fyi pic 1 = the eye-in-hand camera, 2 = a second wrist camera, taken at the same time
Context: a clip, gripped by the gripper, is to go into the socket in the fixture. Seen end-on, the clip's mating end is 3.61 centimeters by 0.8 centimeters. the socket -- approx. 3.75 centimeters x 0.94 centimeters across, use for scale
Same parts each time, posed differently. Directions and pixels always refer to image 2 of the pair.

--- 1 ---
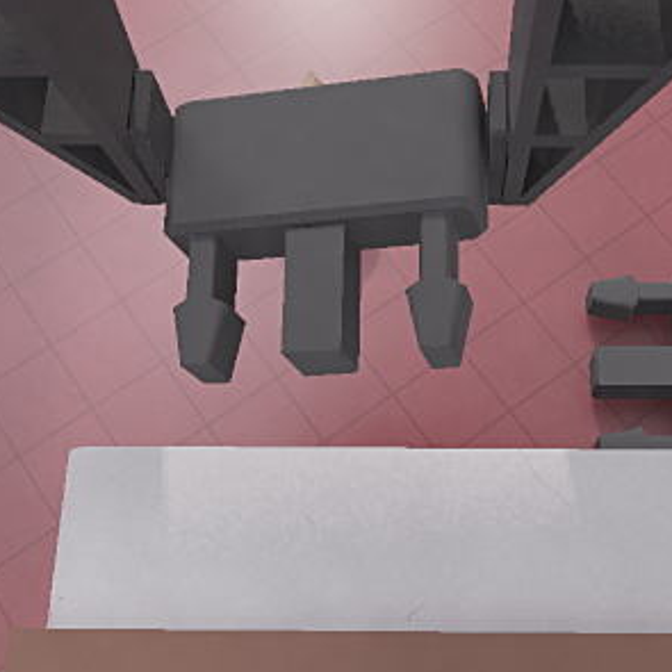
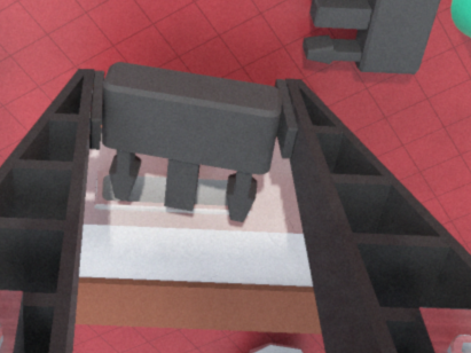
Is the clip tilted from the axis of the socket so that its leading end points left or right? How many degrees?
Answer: Right, 1°
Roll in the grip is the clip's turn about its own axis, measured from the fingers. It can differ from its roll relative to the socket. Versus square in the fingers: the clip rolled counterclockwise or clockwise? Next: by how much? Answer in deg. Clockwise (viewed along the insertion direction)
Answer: Clockwise, 11°
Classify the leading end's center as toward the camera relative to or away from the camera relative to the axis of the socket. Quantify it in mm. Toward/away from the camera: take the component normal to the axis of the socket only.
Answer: Toward, 11 mm
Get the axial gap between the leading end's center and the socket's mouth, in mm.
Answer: 9 mm

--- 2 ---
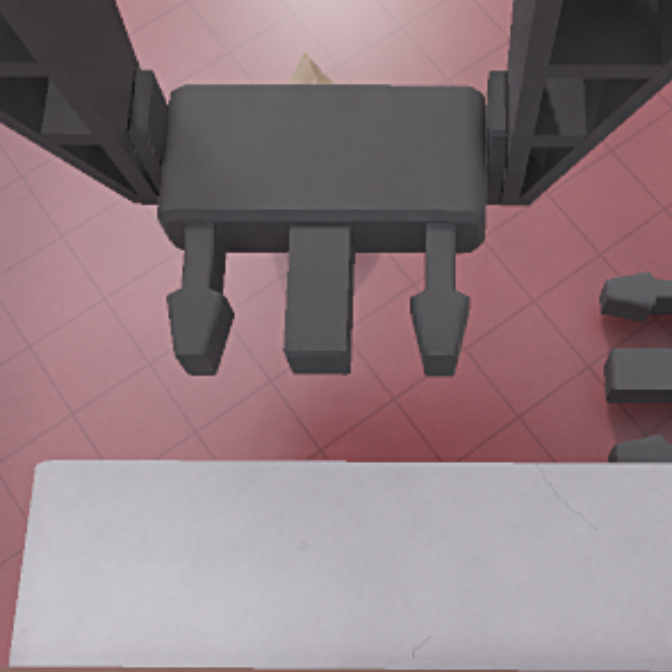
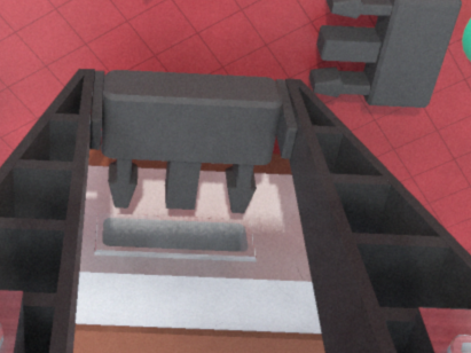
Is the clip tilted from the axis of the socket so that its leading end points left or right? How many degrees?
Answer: 0°
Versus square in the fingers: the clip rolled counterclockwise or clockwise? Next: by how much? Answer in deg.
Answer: 0°
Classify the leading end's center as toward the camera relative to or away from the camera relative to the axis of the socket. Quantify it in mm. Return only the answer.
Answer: 0 mm
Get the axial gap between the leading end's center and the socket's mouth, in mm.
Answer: 13 mm

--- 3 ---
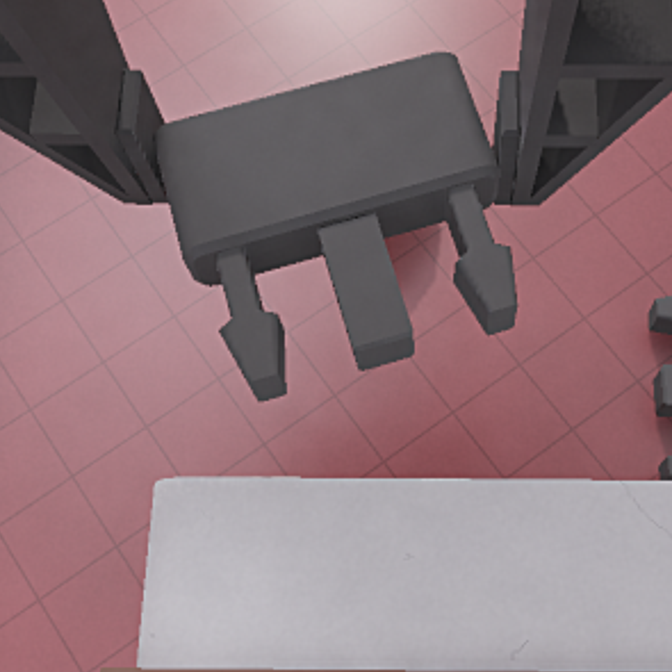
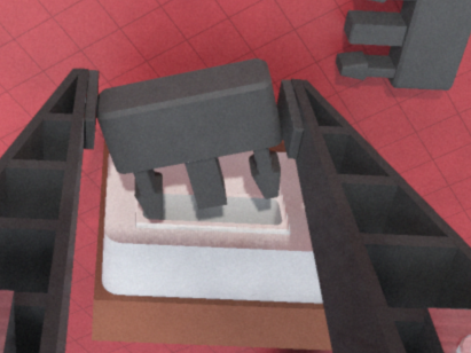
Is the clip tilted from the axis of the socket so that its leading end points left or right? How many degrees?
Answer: Right, 17°
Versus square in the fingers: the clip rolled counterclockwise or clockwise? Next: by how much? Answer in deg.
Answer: 0°
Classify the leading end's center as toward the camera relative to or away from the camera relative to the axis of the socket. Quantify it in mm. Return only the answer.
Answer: Toward, 10 mm
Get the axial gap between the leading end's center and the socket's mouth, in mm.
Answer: 14 mm

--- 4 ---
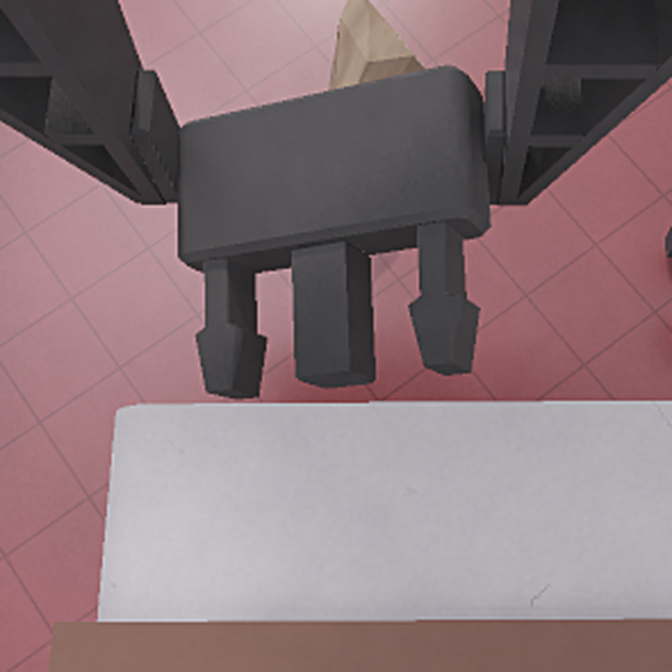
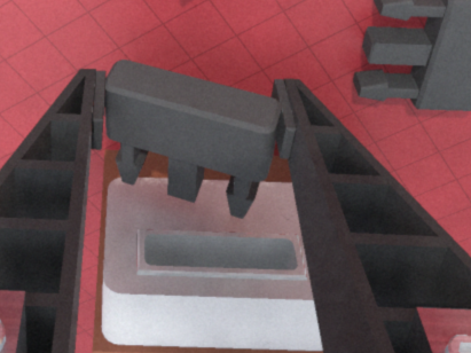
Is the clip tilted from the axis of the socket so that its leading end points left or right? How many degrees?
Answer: Right, 2°
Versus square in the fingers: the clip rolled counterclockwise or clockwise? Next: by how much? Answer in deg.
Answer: Clockwise, 20°
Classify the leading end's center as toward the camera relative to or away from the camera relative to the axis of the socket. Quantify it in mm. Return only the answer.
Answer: Away, 12 mm
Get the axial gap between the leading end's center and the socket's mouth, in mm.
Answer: 8 mm

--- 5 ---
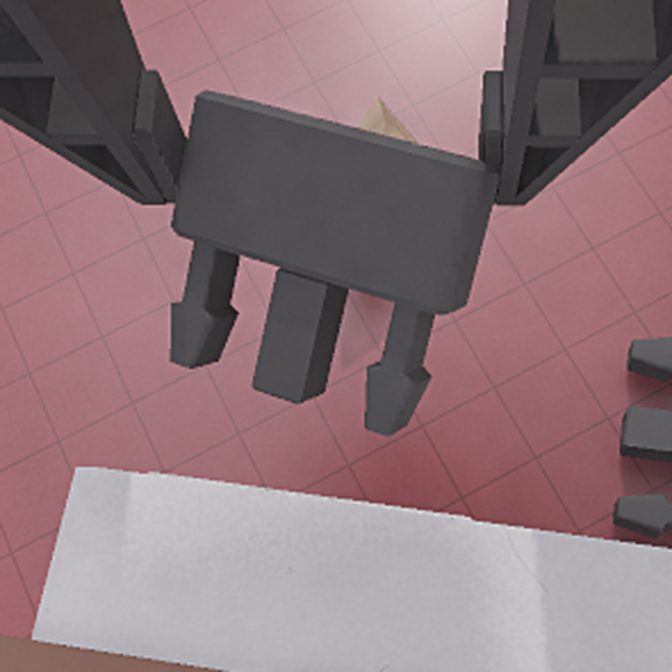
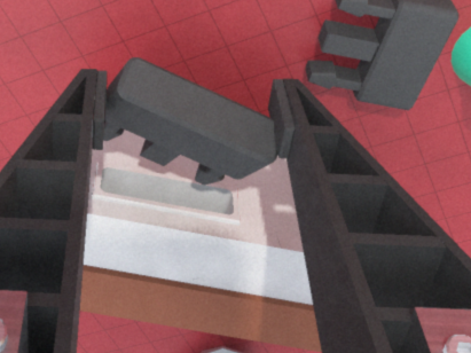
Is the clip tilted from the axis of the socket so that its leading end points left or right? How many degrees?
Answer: Left, 13°
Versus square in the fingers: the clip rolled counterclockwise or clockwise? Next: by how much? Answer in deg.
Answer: Clockwise, 18°
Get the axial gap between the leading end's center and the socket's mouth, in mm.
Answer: 14 mm
